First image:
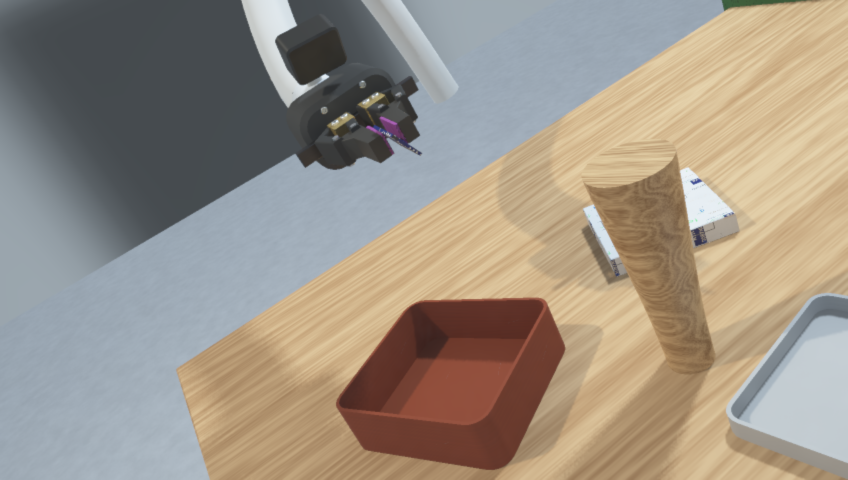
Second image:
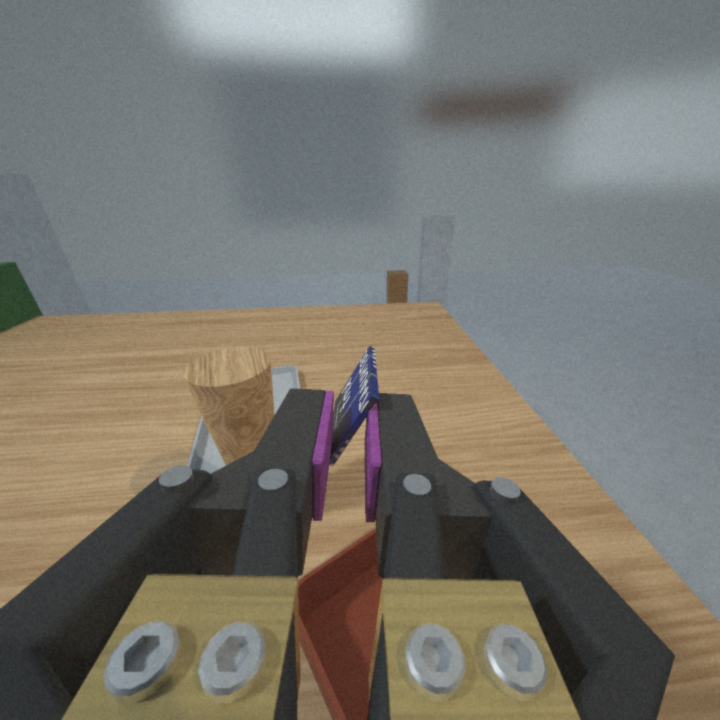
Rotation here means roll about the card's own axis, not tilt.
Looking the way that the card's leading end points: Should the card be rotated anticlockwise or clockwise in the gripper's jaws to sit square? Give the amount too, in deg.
Anticlockwise, 26 deg

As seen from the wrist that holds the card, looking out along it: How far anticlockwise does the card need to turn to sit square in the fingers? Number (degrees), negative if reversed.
26
